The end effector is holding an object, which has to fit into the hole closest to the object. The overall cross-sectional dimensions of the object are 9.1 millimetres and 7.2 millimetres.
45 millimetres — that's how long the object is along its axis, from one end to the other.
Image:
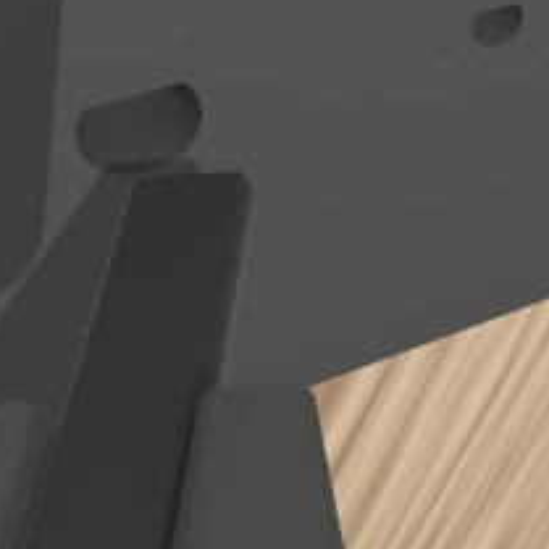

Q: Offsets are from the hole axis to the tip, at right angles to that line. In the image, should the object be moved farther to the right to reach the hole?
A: No

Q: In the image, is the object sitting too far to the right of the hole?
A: Yes

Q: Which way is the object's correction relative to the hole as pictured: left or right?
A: Left

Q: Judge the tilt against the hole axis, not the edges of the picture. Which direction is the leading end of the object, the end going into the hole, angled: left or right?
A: right

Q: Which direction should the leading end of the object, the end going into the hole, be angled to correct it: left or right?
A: left

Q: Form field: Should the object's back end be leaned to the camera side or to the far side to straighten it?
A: The back end should be leaned 2.9° to the far side.
